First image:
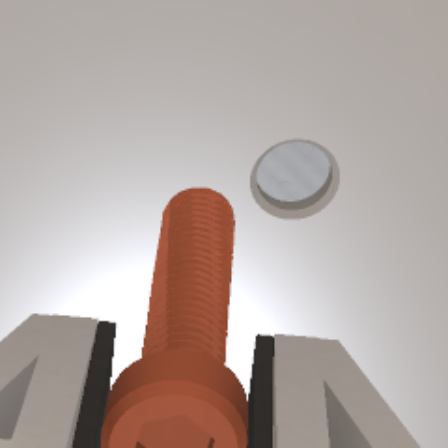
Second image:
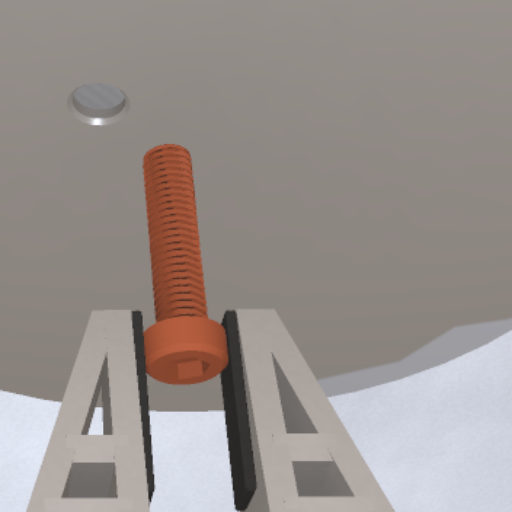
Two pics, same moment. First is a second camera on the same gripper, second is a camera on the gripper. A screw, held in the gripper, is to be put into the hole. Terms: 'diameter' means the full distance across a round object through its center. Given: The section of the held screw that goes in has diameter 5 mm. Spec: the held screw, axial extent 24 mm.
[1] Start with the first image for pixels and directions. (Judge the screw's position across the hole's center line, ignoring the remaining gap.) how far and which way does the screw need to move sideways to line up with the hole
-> 7.1 mm right

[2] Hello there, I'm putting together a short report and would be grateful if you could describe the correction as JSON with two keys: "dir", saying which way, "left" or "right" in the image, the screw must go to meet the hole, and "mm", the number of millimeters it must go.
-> {"dir": "right", "mm": 7.1}

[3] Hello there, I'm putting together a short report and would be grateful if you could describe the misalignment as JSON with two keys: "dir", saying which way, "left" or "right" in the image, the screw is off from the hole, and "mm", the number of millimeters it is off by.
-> {"dir": "left", "mm": 7.1}

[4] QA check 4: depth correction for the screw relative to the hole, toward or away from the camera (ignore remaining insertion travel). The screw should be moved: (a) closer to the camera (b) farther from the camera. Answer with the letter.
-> b

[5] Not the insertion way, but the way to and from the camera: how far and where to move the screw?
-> 2.0 mm farther from the camera

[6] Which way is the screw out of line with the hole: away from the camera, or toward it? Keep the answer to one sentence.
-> It is out of line toward the camera.

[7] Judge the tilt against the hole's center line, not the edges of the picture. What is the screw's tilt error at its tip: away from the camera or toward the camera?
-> The tip is off by 2° away from the camera.

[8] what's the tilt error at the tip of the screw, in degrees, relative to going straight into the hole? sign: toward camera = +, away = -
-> -2°

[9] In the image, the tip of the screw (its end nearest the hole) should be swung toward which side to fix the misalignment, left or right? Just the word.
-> left
